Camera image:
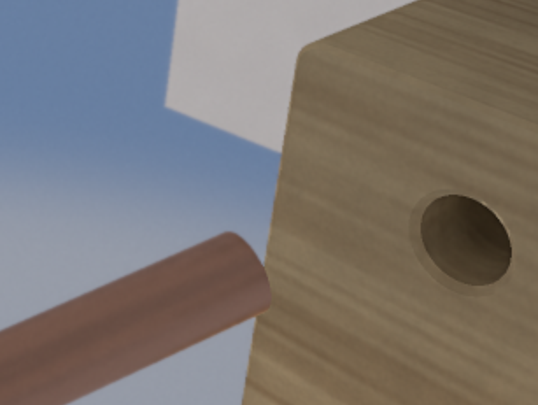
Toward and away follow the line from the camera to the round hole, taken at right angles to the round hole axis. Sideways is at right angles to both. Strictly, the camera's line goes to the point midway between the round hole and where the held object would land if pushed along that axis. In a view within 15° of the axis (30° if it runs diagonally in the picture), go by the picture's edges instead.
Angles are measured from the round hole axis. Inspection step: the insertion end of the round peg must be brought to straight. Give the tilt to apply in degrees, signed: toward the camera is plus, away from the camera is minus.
-20°
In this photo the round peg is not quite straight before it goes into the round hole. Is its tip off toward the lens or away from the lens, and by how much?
Toward the lens, 20°
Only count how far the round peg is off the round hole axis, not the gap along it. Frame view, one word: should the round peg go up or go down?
down
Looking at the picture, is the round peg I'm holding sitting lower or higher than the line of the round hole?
higher
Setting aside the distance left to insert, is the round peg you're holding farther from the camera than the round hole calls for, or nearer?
Farther
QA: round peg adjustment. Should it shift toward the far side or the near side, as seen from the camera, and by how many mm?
Near side, 7.9 mm
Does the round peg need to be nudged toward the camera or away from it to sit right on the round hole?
Toward it
